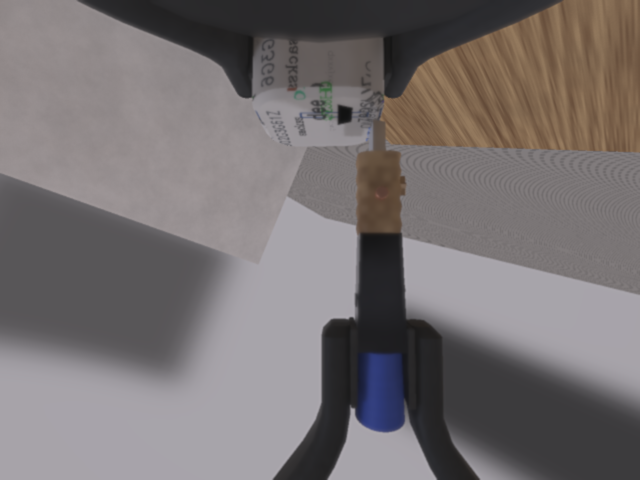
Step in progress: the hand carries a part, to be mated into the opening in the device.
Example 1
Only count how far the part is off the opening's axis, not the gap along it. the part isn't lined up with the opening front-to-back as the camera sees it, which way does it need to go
forward, toward the camera

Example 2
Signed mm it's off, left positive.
-7.3 mm

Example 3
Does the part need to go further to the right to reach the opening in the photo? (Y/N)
N

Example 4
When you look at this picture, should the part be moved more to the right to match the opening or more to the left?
left
